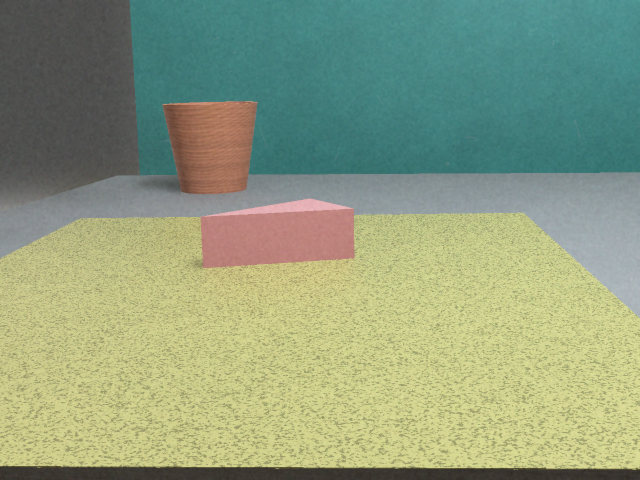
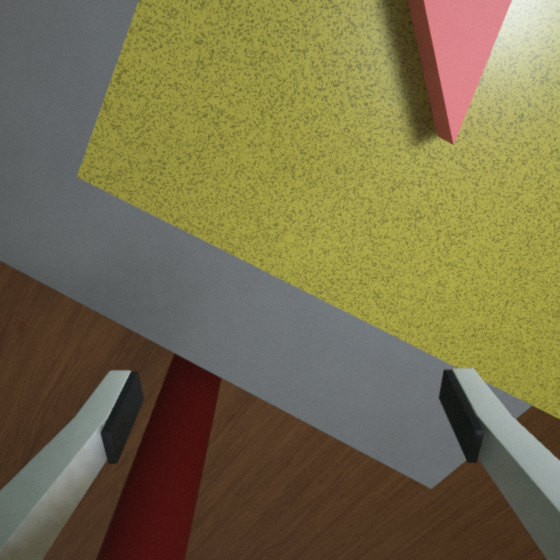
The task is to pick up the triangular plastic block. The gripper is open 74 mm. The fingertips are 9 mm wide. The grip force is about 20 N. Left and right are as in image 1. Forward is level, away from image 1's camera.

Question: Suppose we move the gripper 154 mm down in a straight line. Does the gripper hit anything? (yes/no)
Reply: no
